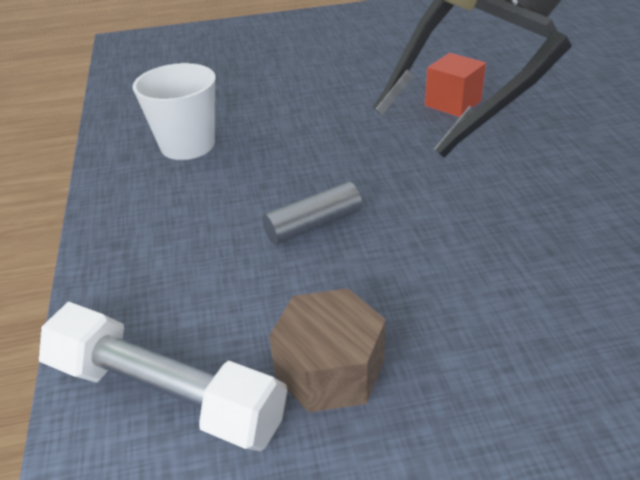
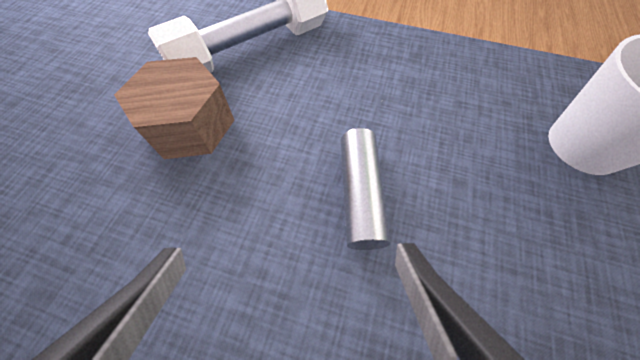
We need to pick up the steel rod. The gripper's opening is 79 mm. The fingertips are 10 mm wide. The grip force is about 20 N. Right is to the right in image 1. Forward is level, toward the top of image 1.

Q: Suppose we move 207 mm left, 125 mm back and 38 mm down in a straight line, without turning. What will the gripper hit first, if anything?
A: Nothing
